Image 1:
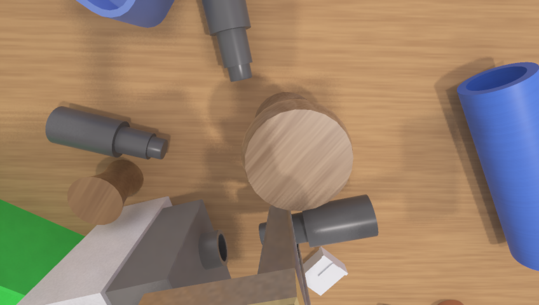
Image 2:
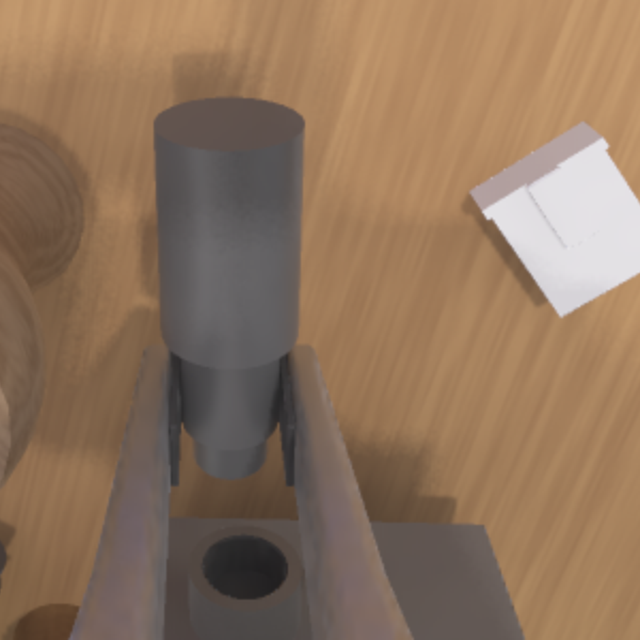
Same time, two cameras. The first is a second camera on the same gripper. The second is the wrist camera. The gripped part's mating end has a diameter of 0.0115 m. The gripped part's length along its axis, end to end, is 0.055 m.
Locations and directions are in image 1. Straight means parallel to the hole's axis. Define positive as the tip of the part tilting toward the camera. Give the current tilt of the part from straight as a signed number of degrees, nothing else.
-3
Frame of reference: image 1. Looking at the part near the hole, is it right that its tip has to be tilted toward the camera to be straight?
Yes
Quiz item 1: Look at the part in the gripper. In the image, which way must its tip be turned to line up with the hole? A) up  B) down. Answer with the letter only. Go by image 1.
B
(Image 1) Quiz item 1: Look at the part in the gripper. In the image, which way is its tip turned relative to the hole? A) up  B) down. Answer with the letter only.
A
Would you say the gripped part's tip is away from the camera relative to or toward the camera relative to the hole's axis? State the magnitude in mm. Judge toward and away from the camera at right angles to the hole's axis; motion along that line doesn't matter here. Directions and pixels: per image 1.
Toward, 1 mm
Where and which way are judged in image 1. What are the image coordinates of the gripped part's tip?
(261, 234)
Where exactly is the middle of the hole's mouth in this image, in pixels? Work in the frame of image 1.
(222, 247)
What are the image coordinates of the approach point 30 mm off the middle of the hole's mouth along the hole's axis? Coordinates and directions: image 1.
(279, 234)
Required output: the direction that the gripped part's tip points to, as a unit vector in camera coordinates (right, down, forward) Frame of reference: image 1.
[-0.97, 0.21, 0.12]
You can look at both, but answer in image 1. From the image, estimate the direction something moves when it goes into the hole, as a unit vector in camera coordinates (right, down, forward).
[-0.97, 0.23, 0.06]
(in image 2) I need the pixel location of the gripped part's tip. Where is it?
(229, 454)
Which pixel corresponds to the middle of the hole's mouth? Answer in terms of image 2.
(244, 565)
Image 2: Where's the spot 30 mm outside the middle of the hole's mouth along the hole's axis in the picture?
(245, 405)
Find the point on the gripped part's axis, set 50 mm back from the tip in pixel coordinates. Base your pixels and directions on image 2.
(228, 155)
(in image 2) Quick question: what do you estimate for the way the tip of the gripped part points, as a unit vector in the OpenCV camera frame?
[0.02, 0.93, 0.36]
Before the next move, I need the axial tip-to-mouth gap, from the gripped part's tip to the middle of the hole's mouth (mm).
21 mm
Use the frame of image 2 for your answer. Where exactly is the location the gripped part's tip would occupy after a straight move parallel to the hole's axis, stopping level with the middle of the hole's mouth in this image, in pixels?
(230, 565)
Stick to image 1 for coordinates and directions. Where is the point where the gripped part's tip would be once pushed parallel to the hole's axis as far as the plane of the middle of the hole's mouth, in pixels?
(221, 243)
